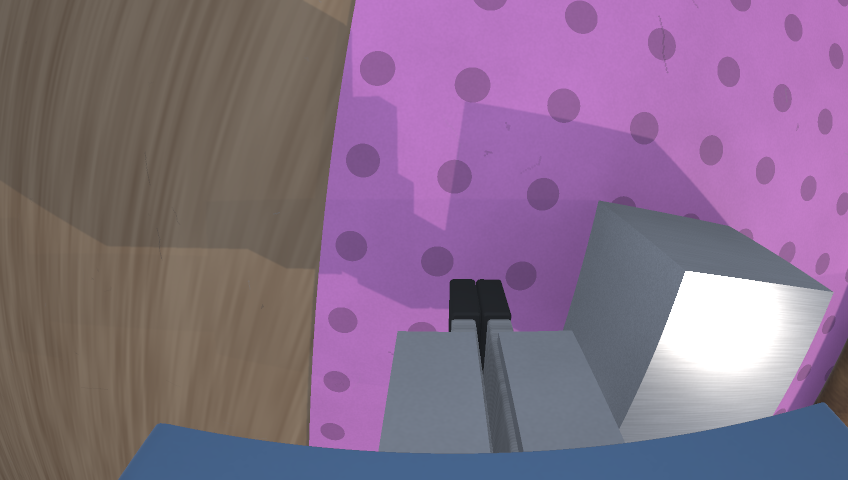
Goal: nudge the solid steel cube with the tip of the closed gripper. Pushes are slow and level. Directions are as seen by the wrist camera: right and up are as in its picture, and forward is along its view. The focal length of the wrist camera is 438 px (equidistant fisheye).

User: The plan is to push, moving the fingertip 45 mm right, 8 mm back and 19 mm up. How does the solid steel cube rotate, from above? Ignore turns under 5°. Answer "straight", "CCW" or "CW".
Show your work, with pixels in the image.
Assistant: The push goes from (473, 317) to (643, 245).
In the image, it goes mostly right.
The center of mass is at (683, 327). Projected to the push's height, it's at (666, 309).
The push's line passes above the center of mass.
Pushing right, above the center of mass, turns it clockwise.
Answer: CW
